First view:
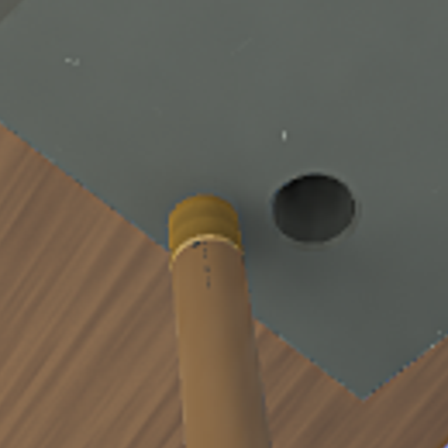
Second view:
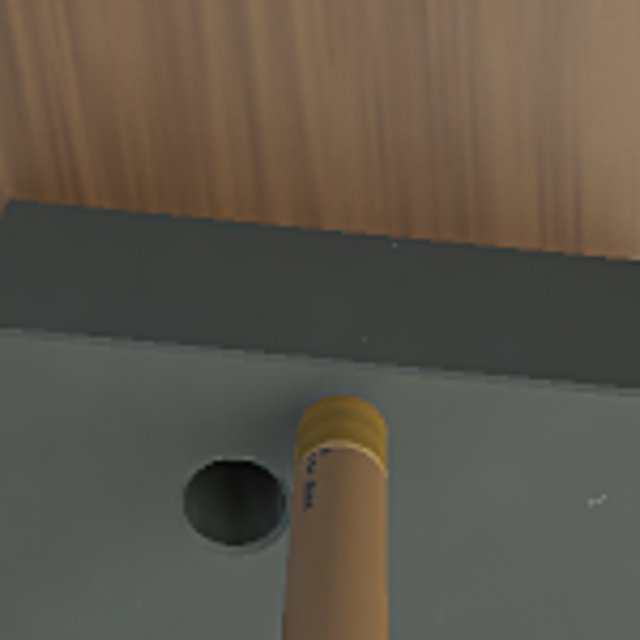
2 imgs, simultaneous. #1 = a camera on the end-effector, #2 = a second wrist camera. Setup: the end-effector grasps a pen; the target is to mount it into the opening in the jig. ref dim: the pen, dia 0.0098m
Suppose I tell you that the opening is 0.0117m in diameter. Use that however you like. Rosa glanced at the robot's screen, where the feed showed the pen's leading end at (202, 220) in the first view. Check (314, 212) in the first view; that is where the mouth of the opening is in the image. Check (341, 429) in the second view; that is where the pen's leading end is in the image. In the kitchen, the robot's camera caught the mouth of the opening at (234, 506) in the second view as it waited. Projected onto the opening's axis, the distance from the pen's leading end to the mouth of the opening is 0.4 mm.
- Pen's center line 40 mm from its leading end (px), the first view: (224, 413)
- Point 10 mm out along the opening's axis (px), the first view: (319, 254)
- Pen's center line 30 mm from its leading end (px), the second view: (335, 589)
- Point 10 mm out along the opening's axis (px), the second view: (233, 555)
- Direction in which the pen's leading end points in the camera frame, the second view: [0.10, -0.55, 0.83]
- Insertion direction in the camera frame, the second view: [0.04, -0.53, 0.85]
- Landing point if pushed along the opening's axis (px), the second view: (341, 427)
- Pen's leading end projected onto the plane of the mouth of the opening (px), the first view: (202, 218)
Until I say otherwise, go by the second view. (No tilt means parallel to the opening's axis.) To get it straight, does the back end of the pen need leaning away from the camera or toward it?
Toward the camera
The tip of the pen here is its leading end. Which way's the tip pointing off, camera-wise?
Toward the camera.
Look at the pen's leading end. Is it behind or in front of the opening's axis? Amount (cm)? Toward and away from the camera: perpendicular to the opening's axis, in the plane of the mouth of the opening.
In front, 1.0 cm
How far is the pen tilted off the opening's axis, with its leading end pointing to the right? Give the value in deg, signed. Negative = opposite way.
+3
